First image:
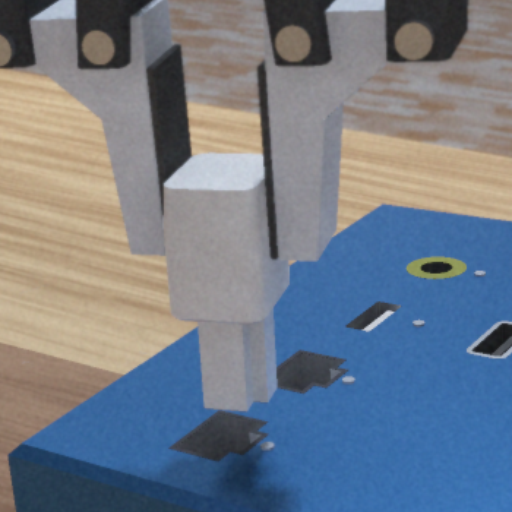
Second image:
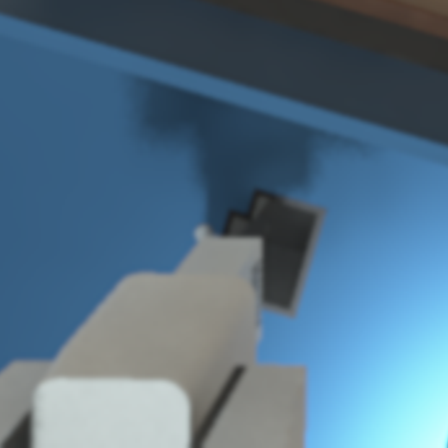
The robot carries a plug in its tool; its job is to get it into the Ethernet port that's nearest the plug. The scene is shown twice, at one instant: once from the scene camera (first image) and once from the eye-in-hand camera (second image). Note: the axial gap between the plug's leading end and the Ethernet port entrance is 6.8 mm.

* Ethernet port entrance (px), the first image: (218, 435)
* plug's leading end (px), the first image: (237, 393)
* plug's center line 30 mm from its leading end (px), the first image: (225, 202)
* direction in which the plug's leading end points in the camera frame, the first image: [0.09, 0.88, 0.46]
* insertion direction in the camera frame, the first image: [0.09, 0.88, 0.46]
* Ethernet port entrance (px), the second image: (274, 253)
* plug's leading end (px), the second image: (232, 286)
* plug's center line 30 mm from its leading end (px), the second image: (131, 439)
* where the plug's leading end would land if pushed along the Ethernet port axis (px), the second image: (249, 261)
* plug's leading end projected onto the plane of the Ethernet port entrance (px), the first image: (239, 433)

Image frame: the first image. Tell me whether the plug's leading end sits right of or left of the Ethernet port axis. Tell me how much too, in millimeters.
right, 3.2 mm

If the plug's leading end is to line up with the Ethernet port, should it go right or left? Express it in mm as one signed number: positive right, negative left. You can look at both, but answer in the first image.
-3.2

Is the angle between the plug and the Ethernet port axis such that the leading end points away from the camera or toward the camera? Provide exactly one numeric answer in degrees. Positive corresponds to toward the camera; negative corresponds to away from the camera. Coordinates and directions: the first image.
0

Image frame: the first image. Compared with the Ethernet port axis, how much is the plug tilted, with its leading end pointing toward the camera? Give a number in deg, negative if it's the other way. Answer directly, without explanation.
0

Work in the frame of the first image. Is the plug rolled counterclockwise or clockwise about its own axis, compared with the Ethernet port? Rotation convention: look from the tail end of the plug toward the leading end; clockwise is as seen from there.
counterclockwise

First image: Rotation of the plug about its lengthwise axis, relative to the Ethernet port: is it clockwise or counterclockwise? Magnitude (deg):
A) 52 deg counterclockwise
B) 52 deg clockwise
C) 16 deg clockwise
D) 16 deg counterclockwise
D
